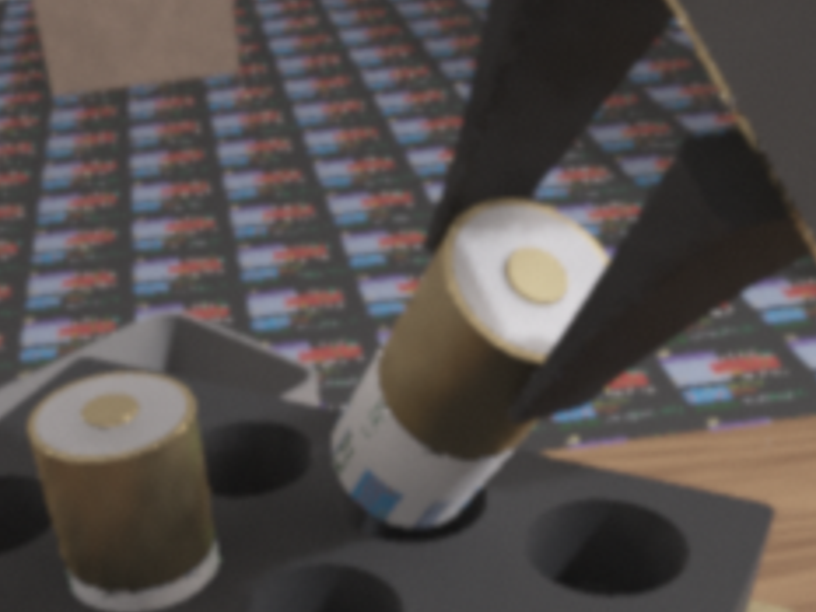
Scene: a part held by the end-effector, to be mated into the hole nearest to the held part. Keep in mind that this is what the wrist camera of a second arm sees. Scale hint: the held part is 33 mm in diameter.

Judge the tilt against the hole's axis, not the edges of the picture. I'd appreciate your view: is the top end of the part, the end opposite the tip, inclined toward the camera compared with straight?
Yes
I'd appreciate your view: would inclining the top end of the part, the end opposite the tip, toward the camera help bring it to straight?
No
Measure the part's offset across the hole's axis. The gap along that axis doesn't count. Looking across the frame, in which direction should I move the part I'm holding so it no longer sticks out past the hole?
To the right.
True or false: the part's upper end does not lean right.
false
